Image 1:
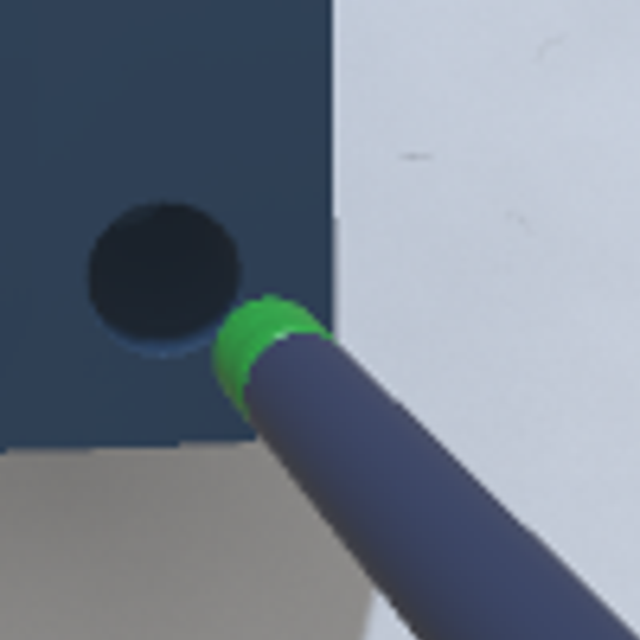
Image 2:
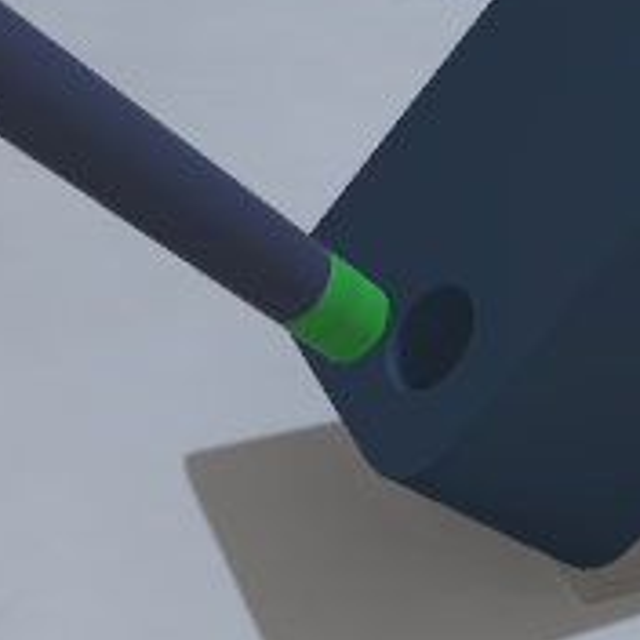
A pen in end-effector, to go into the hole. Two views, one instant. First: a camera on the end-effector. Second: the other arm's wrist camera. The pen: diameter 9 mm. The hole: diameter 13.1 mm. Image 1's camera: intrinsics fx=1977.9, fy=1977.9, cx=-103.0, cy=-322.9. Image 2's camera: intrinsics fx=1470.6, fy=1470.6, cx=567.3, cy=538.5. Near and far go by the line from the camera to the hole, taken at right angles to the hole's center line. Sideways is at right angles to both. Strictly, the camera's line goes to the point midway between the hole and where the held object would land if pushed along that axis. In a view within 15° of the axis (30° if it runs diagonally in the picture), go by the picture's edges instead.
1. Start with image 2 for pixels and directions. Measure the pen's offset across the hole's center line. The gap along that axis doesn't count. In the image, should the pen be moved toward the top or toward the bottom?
Top

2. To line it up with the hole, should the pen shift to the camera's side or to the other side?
the other side

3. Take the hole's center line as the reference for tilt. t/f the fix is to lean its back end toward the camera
false

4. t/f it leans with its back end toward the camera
true

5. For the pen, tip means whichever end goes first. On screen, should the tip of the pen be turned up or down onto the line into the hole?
up

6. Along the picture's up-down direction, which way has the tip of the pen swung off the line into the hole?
Downward

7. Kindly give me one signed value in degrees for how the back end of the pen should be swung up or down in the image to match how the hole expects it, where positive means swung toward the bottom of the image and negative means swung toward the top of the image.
+5°
